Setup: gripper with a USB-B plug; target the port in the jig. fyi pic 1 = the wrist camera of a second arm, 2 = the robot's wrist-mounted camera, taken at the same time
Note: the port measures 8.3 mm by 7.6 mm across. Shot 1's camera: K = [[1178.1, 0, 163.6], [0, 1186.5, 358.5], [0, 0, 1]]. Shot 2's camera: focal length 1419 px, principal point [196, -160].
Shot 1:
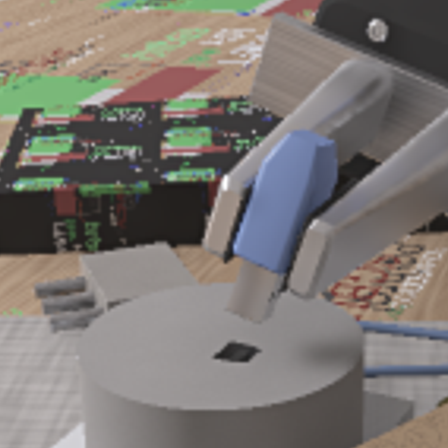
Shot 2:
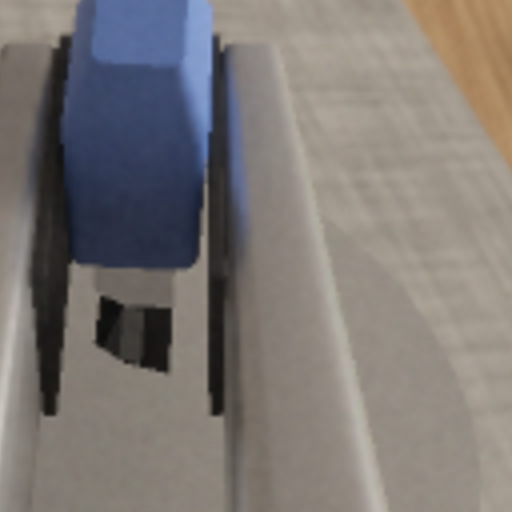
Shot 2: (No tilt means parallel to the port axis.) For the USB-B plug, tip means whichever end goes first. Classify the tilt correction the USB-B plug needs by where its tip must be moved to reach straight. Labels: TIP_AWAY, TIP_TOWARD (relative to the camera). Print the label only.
TIP_TOWARD

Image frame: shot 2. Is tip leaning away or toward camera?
away

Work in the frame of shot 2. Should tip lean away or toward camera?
toward

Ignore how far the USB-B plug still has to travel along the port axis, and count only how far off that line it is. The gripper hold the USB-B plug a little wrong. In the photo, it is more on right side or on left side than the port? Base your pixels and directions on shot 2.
Left side

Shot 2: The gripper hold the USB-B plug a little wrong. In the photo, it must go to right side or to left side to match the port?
Right side

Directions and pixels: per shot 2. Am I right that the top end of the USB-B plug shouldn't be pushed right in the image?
No

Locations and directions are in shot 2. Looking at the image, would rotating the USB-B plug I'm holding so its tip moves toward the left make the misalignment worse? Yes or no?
No

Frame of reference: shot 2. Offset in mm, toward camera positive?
1 mm

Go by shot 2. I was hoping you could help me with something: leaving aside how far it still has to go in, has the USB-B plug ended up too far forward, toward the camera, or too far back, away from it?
forward

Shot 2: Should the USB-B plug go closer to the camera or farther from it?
Farther
